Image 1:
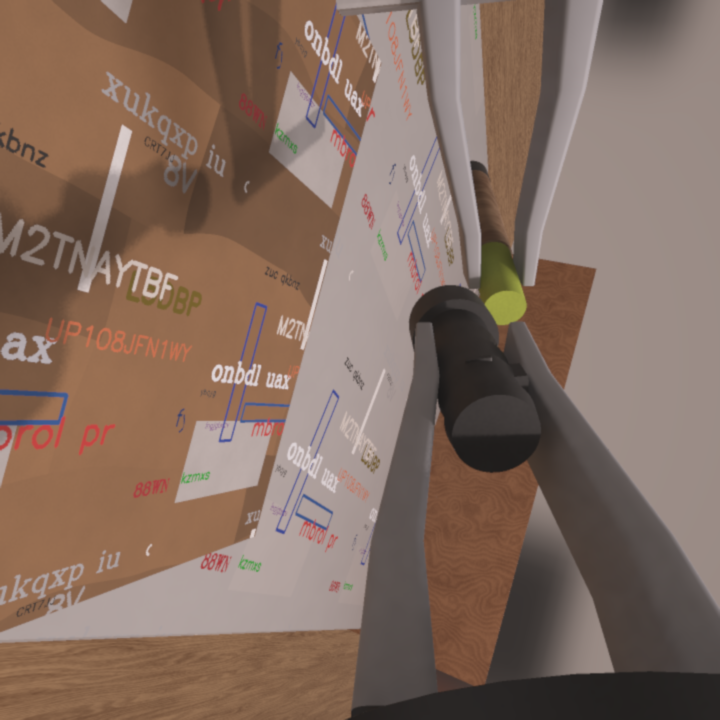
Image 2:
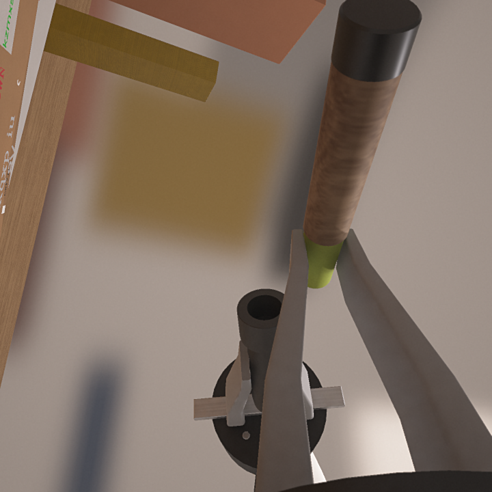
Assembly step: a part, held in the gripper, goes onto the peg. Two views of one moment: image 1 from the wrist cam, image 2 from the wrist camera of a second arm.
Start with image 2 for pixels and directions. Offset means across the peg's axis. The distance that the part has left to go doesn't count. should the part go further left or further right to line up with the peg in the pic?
further right

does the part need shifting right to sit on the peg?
yes

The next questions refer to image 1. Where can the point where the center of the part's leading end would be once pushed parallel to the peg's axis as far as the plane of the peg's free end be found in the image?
(444,293)

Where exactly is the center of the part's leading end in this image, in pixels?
(448,323)

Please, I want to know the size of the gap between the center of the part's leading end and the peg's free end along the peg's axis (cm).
1.7 cm

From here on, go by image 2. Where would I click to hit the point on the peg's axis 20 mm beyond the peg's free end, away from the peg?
(308,294)

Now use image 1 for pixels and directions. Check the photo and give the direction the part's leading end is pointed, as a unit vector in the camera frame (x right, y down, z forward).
[0.01, -0.37, 0.93]

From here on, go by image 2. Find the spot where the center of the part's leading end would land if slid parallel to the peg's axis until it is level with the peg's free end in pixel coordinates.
(265,290)

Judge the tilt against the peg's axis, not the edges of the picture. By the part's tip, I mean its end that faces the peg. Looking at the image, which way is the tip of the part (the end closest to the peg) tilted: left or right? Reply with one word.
left

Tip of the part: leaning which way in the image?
Left

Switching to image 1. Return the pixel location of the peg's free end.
(504,308)

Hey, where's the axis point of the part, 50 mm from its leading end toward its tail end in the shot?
(476,388)

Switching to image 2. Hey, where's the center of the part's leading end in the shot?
(264,307)

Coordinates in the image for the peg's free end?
(314,273)

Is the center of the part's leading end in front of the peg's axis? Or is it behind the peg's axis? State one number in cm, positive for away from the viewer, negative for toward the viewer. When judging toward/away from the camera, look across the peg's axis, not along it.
-1.2

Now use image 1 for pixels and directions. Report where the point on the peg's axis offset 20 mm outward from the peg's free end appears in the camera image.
(514,345)

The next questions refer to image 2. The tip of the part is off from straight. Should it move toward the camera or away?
toward

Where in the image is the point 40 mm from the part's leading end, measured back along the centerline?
(267,362)

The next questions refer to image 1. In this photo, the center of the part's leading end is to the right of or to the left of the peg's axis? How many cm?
left, 1.9 cm

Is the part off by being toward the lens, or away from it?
Toward the lens, 12 mm.

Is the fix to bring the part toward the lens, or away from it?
Away from the lens, 12 mm.
